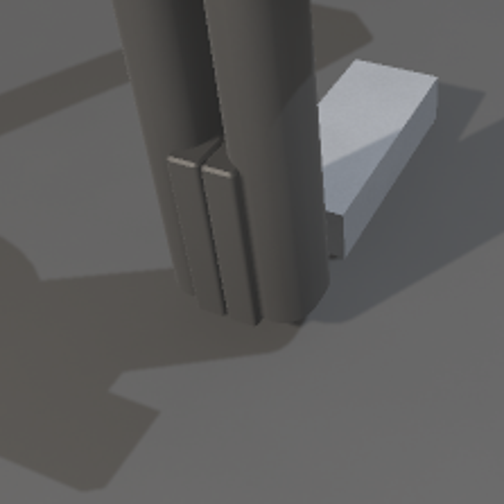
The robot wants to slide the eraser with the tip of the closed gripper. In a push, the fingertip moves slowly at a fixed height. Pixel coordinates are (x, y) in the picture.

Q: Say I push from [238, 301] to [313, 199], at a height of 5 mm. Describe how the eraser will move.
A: It slides along with almost no turn.

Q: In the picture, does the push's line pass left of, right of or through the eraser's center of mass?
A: Through it

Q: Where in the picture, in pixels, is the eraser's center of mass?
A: [351, 149]

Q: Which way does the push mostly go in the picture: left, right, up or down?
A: up
